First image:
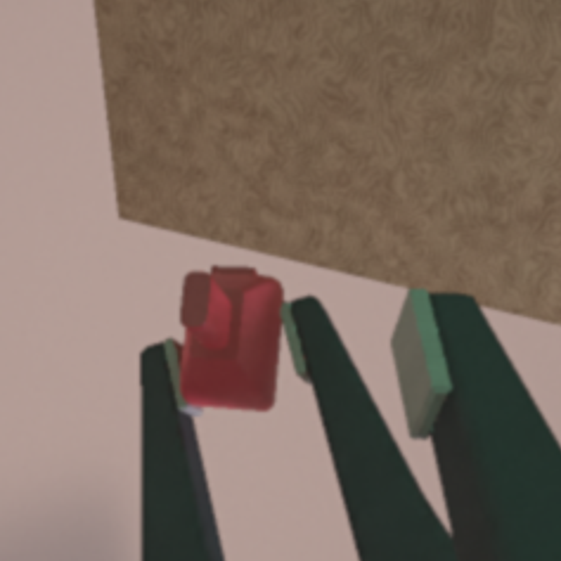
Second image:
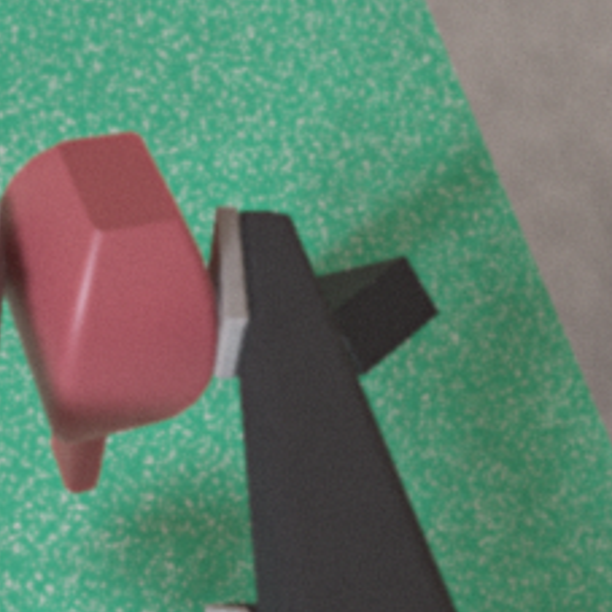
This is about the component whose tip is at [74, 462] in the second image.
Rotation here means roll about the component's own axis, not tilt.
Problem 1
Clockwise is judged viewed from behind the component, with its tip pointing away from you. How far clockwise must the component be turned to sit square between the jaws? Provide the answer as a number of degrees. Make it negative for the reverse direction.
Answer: 20

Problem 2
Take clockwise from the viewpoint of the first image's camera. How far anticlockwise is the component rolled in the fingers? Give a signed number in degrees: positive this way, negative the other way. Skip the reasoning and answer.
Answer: -20

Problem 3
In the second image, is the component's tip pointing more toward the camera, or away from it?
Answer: away

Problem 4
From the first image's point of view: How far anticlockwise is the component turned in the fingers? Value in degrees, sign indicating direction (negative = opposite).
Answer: -20

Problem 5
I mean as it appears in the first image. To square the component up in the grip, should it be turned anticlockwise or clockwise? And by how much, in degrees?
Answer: anticlockwise, 20°
